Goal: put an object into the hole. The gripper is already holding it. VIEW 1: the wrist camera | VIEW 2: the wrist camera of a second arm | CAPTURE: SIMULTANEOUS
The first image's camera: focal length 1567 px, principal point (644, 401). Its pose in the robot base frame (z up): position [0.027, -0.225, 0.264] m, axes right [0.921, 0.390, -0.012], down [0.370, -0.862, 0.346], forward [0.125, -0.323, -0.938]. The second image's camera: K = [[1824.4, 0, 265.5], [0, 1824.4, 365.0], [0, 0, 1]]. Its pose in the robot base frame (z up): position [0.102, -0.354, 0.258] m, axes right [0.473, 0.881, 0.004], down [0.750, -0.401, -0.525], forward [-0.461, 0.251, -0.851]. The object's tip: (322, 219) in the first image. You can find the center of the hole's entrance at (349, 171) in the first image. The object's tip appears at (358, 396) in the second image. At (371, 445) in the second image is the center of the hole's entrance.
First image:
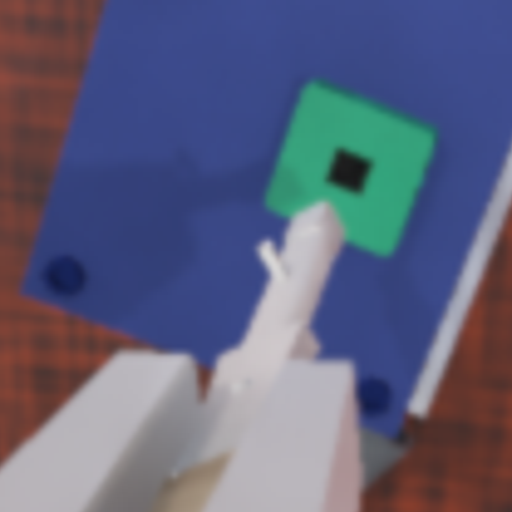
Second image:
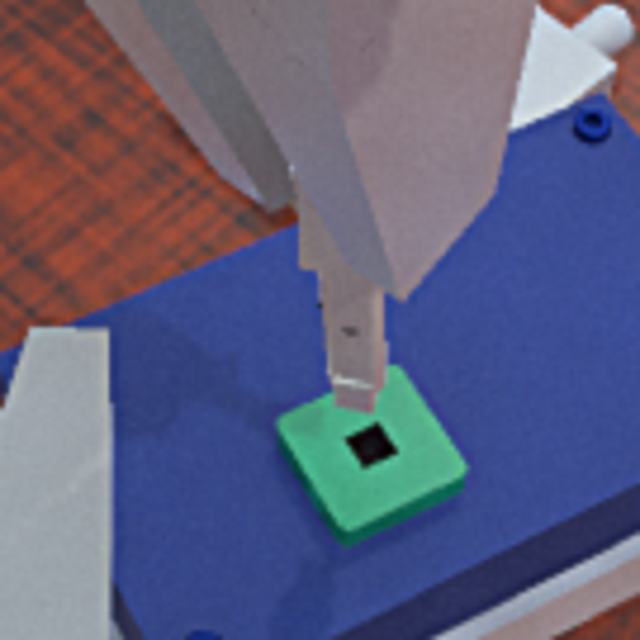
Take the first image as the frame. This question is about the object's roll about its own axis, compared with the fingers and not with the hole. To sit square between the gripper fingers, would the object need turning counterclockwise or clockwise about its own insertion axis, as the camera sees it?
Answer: Clockwise

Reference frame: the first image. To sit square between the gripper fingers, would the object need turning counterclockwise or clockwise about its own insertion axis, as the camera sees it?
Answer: Clockwise

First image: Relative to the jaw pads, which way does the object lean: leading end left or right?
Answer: left

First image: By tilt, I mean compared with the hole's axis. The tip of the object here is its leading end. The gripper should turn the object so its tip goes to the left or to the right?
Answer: So the tip goes to the right.

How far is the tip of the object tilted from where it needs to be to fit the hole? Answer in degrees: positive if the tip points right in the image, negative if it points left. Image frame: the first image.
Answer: -2°

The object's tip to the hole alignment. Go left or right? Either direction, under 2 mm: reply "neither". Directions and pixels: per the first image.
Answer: neither

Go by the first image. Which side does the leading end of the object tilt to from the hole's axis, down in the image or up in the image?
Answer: up

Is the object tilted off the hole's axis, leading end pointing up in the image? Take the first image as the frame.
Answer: yes

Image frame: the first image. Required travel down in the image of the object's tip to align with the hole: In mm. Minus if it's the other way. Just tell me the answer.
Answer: -3.1

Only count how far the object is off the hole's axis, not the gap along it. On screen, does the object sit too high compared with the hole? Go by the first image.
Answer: No
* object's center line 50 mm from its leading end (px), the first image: (247, 406)
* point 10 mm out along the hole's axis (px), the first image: (335, 186)
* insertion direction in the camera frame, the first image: [0.01, -0.35, 0.94]
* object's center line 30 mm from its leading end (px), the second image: (352, 293)
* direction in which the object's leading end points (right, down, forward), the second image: [0.07, 0.39, 0.92]
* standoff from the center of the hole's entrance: 16.0 mm
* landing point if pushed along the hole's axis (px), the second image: (352, 458)
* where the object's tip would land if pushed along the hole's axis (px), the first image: (345, 192)

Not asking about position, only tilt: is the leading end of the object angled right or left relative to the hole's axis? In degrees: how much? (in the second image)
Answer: right, 3 degrees
